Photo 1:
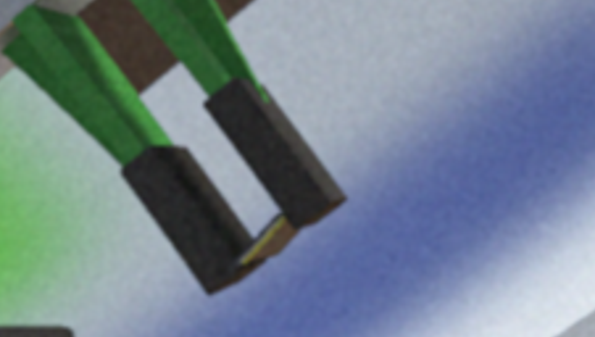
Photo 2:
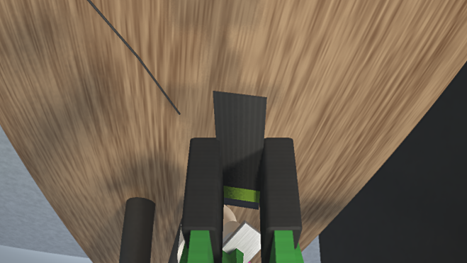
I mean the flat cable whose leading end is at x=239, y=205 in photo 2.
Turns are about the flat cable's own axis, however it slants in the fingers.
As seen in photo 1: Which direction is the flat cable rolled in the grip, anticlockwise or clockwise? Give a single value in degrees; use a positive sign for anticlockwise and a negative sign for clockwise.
10
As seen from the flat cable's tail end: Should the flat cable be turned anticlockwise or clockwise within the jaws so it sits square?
Anticlockwise
